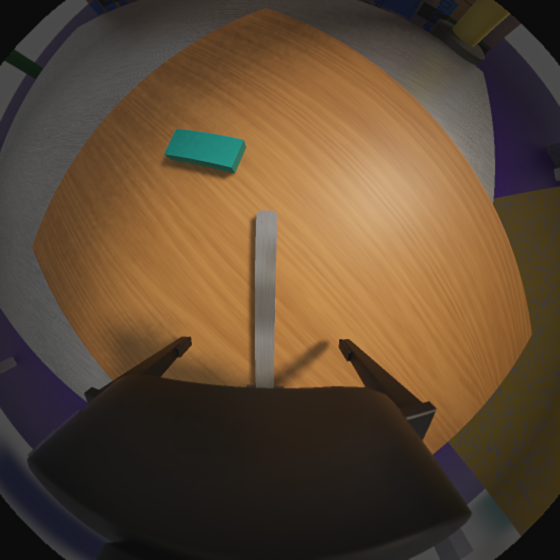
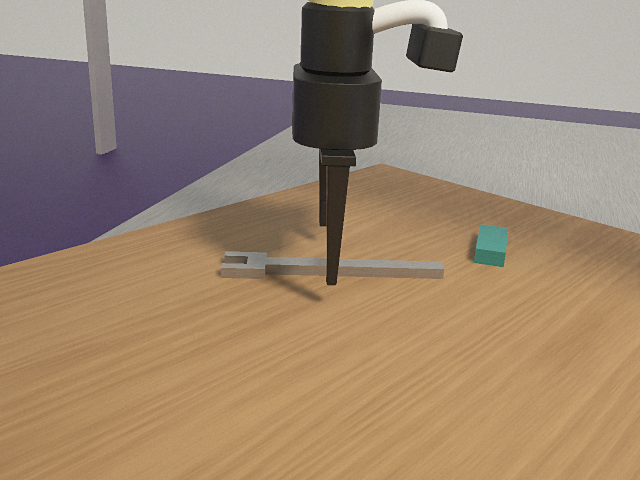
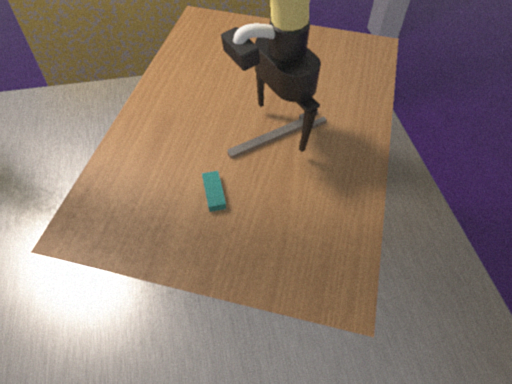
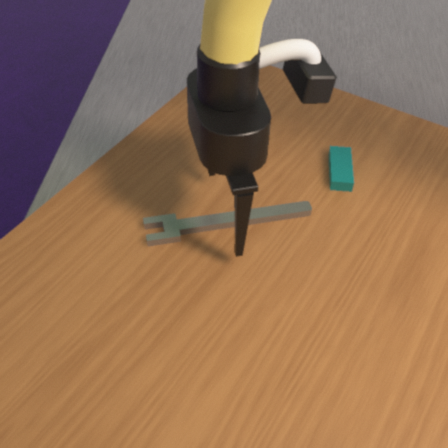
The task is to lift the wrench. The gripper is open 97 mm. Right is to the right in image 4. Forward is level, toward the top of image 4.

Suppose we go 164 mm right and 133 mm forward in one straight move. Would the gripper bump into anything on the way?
No.
